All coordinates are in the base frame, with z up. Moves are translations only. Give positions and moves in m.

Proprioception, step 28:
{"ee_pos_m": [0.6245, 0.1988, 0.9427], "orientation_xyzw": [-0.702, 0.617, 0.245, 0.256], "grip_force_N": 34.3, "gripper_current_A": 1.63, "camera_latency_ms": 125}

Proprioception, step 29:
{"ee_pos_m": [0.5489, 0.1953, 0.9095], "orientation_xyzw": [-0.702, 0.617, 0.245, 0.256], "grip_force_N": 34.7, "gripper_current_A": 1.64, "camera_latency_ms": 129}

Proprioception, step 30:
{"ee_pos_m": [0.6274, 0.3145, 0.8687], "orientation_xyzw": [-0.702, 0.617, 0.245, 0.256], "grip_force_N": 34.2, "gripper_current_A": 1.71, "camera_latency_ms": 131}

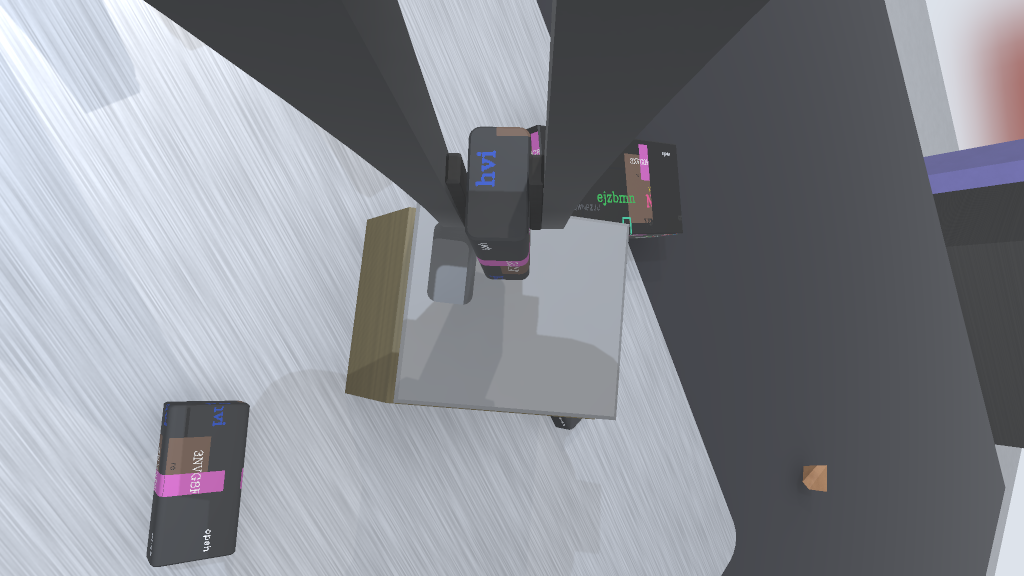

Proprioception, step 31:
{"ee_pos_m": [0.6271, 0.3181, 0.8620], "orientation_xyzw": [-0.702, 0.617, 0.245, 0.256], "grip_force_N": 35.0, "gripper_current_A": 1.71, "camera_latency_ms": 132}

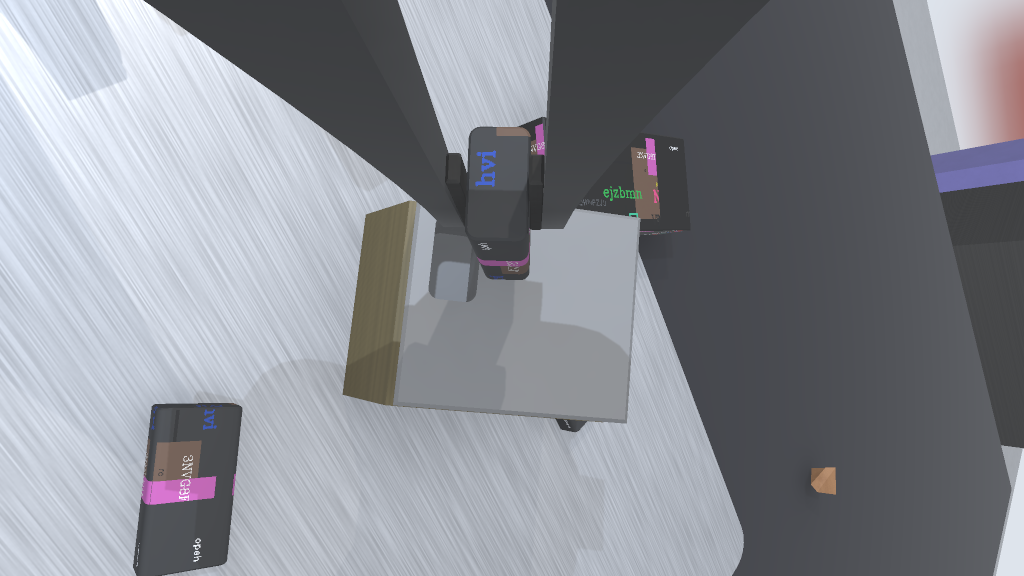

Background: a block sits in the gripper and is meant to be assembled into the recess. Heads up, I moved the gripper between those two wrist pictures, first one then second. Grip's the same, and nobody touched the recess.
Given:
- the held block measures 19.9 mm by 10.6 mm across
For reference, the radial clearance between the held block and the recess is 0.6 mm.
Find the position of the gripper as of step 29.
[0.5489, 0.1953, 0.9095]
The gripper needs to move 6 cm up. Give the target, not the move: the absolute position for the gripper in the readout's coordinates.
[0.6271, 0.3181, 0.9220]
